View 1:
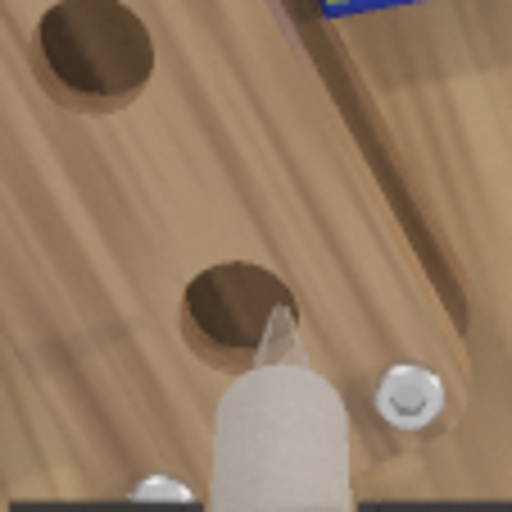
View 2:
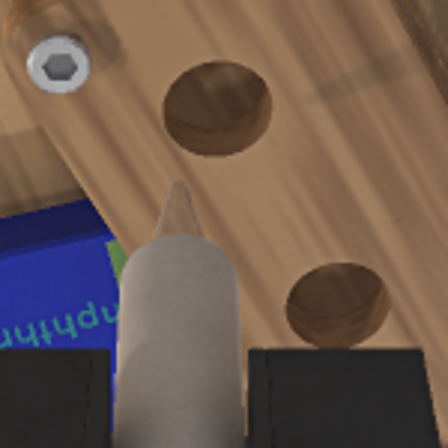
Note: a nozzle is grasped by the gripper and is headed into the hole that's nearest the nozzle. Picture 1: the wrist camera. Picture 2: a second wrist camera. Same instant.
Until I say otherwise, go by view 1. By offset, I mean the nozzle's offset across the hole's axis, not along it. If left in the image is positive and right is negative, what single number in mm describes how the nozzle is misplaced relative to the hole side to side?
-3.7 mm

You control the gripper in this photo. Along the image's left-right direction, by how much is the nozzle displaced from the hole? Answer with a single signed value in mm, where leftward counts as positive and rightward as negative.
-3.7 mm

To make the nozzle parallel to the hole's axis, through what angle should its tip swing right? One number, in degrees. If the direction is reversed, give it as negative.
+5

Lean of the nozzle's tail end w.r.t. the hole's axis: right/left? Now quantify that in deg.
5° right

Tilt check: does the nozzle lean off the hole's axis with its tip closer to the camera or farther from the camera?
closer

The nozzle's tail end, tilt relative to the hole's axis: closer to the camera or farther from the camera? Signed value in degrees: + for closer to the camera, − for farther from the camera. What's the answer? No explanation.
-4

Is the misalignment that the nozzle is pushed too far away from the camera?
No

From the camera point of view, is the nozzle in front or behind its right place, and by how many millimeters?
In front, 5.0 mm

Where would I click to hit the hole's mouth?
(238, 318)

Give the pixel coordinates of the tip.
(280, 312)

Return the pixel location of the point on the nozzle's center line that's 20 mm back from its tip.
(280, 424)

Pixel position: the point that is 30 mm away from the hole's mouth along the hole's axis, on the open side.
(204, 462)

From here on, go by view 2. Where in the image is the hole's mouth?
(217, 109)

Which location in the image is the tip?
(179, 187)

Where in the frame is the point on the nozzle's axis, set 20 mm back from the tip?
(179, 287)

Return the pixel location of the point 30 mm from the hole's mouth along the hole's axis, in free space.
(248, 273)

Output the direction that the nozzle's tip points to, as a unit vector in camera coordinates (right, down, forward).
[0.00, -0.39, 0.92]

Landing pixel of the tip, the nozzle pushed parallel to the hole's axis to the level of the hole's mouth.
(173, 146)

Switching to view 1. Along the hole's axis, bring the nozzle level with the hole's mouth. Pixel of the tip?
(287, 278)
